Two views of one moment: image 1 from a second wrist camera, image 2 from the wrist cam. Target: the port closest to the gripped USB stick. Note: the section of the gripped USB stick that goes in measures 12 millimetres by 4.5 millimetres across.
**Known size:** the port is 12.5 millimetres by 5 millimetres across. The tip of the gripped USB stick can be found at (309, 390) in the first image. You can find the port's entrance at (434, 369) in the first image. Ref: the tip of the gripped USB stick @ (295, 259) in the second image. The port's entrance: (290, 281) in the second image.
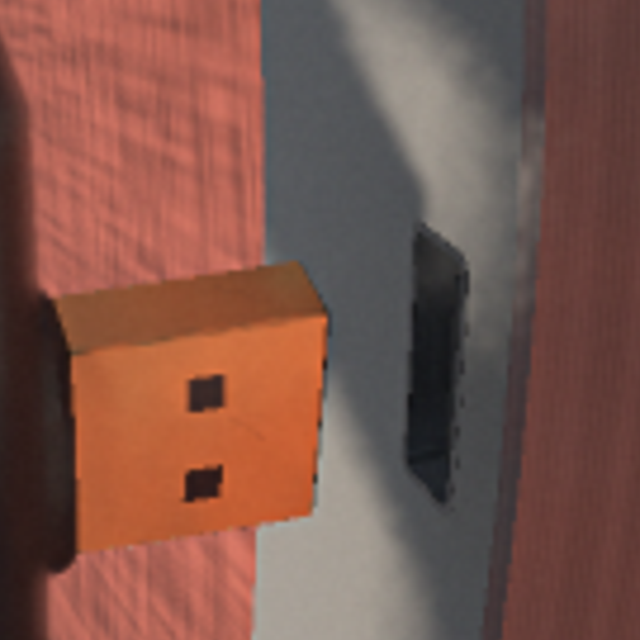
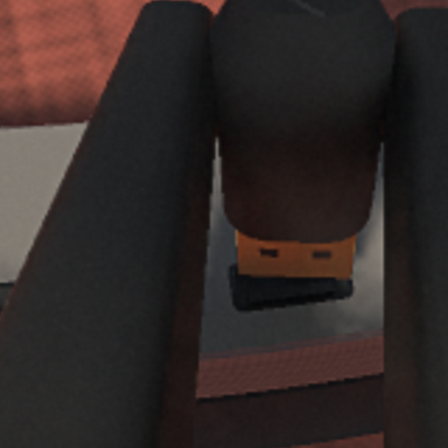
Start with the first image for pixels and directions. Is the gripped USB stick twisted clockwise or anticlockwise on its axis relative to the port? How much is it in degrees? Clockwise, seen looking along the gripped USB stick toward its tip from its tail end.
clockwise, 12 deg

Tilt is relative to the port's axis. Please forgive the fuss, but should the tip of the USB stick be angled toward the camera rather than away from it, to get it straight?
No

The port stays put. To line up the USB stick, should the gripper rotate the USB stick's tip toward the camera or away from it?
Rotate the tip 5° away from the camera.
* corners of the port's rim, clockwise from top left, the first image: (417, 228), (464, 265), (447, 509), (405, 463)
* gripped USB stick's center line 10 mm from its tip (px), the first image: (101, 423)
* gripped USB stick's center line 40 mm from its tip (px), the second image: (303, 21)
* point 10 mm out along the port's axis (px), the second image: (296, 246)
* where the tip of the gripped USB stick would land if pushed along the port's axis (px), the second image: (291, 281)
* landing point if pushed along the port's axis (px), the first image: (434, 369)

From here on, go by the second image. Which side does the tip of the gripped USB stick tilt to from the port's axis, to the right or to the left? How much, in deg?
right, 3 deg

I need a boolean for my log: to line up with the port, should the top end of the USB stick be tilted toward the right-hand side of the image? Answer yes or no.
yes
